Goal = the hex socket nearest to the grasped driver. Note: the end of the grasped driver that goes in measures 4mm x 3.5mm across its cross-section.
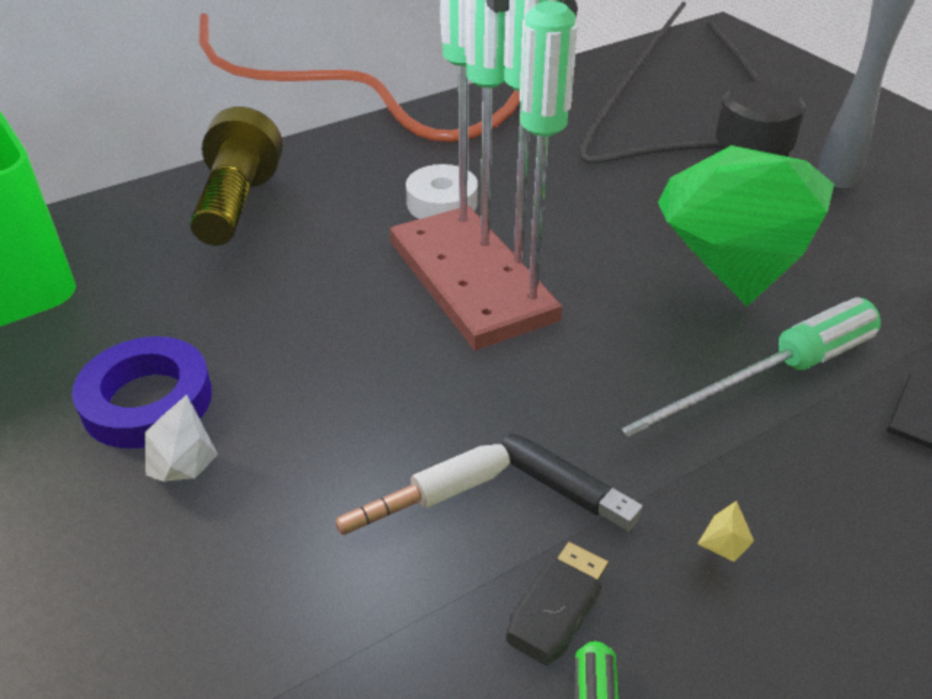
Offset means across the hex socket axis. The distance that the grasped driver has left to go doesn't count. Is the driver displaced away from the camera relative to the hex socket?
Yes

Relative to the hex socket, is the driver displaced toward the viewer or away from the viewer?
Away from the viewer

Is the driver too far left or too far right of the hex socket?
right
